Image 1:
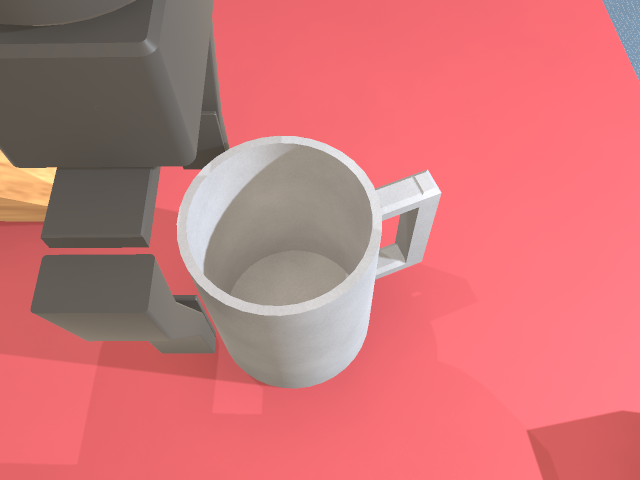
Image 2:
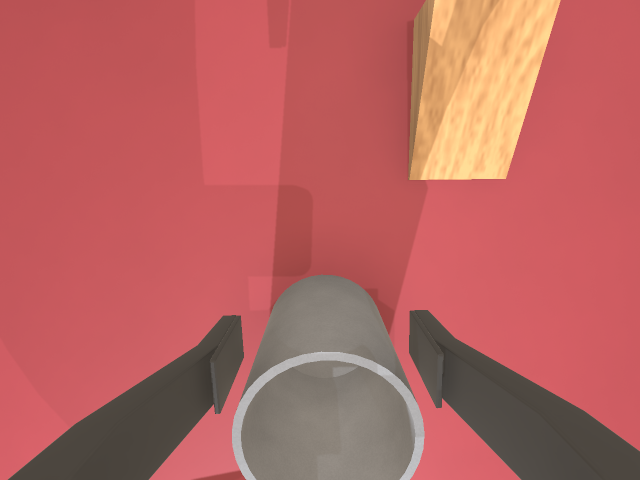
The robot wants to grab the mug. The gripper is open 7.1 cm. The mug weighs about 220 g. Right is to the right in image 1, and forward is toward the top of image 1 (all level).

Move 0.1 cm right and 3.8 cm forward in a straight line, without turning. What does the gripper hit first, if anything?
The mug
